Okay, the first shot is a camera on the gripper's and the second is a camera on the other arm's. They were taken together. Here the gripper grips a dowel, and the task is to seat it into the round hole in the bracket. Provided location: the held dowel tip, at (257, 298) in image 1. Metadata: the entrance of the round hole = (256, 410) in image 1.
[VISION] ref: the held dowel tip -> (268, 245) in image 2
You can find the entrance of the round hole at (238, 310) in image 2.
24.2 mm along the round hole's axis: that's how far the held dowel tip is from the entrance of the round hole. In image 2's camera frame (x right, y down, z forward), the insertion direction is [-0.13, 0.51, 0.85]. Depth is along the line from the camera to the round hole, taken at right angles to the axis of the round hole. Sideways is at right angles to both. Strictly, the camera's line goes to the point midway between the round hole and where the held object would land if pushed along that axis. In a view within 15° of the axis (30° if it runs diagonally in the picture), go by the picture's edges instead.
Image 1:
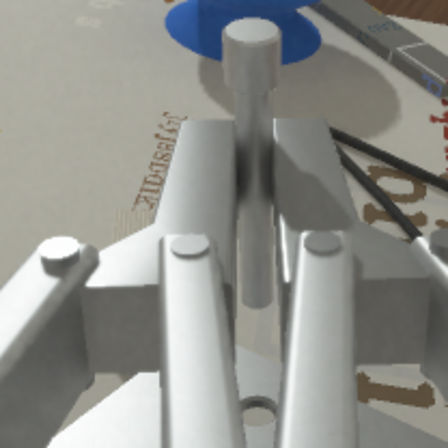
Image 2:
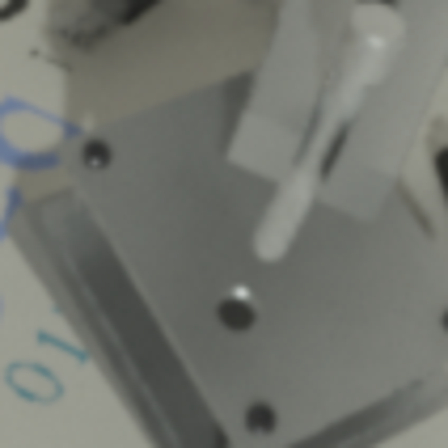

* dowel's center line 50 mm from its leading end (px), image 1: (251, 36)
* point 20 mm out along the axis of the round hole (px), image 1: (254, 322)
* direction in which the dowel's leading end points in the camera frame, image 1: [-0.02, 0.82, 0.58]
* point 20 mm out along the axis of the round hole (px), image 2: (267, 254)
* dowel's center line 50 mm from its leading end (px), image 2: (376, 26)
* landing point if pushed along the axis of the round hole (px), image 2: (233, 314)
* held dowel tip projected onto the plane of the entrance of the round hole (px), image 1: (259, 406)
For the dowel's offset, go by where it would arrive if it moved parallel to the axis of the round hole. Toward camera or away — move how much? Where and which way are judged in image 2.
1.2 mm away from the camera.
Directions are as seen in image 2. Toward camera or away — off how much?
1.2 mm toward the camera.
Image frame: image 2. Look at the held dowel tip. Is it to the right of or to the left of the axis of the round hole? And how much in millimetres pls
left, 0.5 mm
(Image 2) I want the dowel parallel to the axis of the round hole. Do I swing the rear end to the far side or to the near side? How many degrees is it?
near side, 7°
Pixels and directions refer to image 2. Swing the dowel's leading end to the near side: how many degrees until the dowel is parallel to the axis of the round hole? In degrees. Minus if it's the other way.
-7
